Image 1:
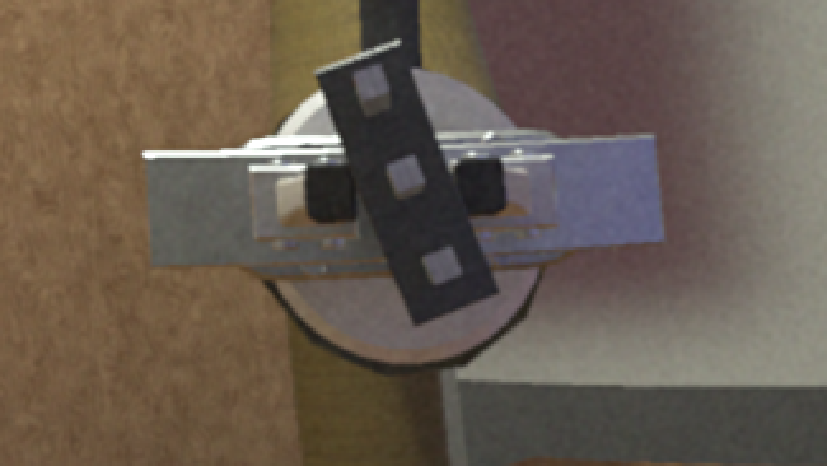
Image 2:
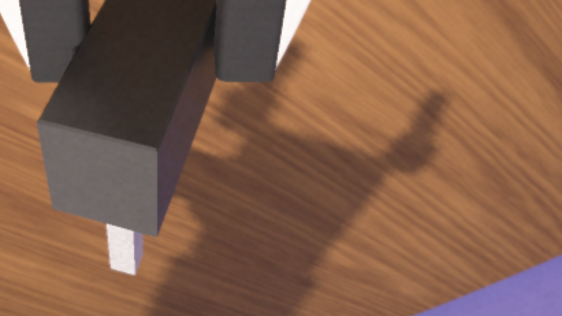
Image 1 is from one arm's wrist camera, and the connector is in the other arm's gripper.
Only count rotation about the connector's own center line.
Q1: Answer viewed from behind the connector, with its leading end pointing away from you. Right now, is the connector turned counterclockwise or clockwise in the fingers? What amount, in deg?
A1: 17.9 deg clockwise
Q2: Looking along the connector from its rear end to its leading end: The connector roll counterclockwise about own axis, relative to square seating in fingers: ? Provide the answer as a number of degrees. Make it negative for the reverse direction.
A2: -17.9
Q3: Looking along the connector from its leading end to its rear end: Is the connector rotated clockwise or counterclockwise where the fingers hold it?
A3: counterclockwise
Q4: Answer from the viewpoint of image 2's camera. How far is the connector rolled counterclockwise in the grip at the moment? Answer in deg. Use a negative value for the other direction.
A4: -17.9
